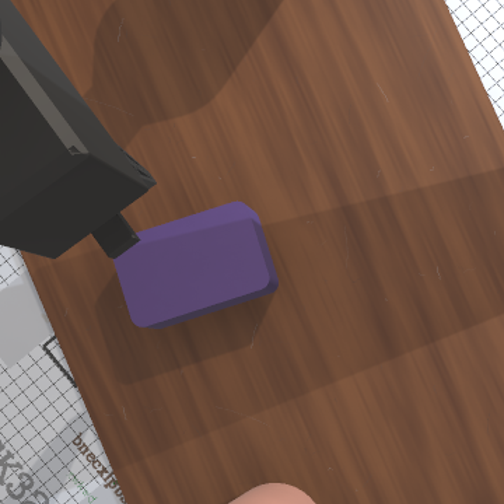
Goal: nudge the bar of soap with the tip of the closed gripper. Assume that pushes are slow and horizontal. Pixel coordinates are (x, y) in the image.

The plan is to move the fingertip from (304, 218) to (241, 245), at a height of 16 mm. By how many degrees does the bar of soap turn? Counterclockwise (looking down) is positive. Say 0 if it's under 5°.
0
